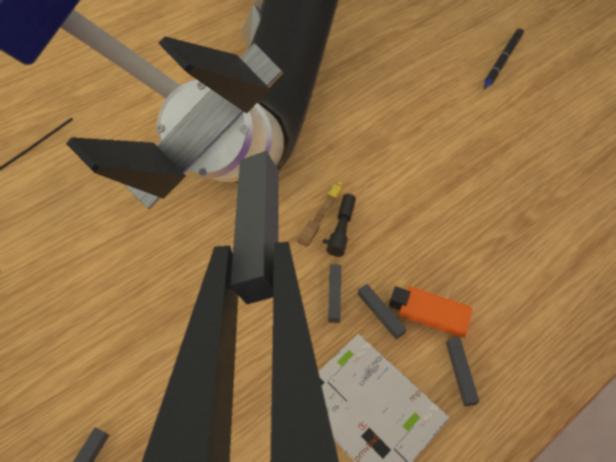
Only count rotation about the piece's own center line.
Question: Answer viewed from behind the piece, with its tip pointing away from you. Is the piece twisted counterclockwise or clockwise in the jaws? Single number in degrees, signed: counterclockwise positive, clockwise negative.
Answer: +19
